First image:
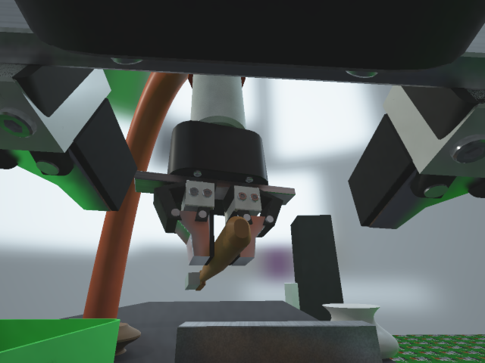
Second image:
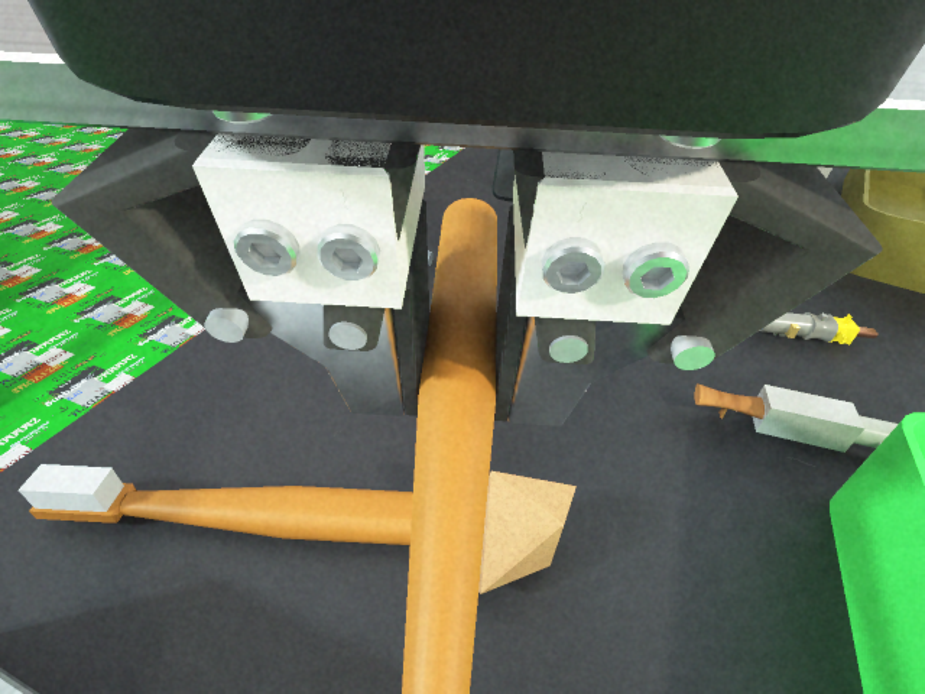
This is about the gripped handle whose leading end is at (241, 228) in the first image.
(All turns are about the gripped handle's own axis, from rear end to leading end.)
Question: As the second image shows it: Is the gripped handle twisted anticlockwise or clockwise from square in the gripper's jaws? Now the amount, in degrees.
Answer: clockwise, 2°
